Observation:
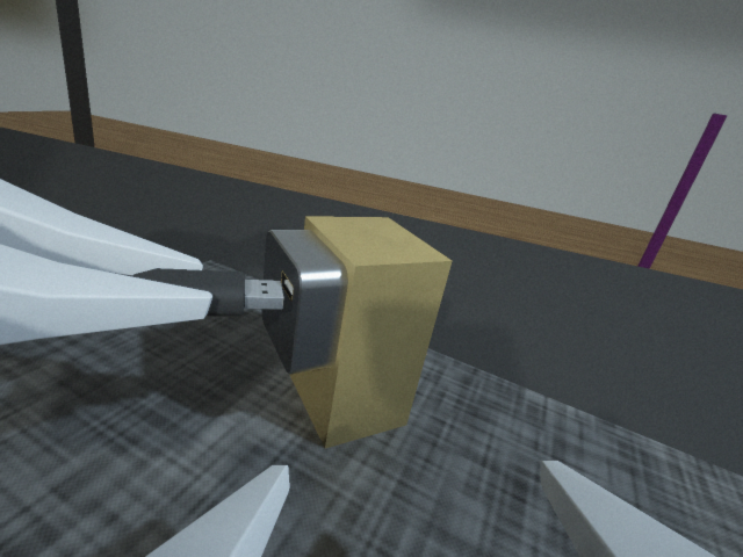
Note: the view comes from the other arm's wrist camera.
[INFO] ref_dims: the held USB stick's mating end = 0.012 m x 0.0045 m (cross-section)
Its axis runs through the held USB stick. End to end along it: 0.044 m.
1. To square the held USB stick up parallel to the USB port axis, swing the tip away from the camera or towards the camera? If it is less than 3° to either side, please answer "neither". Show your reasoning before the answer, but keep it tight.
If it were straight, the held USB stick would be seen about 74° from end-on
It's seen about 84° from end-on
Its tail end leans 84 - 74 = 10° away from the camera, so its tip points towards the camera
=> away
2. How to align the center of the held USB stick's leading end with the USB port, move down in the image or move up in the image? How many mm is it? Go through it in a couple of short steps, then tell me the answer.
Tip at [281, 294], USB port at [286, 285]
Gap along the axis ≈ 3.8 mm
Pushed straight in, it lands at [292, 293]
Its miss has a component of 8.4 px down in the image
Scale that way ≈ 2.9 px/mm
Offset = 8.4 / 2.9 = 2.9 mm
=> up, 2.9 mm
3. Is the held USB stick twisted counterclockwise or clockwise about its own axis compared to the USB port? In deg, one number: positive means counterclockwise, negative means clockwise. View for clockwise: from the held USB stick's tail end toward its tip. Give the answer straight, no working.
0
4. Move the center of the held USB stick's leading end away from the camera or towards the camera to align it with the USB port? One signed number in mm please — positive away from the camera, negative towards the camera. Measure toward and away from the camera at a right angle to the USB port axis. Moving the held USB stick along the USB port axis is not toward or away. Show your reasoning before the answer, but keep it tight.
Tip at [281, 294], USB port at [286, 285]
Gap along the axis ≈ 3.8 mm
Pushed straight in, it lands at [292, 293]
Its miss has a component of 5.3 px towards the camera
Scale that way ≈ 0.89 px/mm
Offset = 5.3 / 0.89 = 6.0 mm
=> 6.0
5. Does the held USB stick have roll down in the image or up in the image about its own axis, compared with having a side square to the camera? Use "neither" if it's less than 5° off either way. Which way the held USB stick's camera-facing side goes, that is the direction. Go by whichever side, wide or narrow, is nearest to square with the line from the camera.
down
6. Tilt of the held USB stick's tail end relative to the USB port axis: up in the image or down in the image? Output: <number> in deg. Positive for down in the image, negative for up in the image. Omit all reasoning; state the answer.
-6
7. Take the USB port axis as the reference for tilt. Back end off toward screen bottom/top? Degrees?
Toward screen top, 6°
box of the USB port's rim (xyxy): [281, 271, 293, 301]
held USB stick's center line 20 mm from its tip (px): [217, 292]
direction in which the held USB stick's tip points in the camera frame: [0.95, 0.04, 0.32]
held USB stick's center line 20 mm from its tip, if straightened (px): [218, 299]
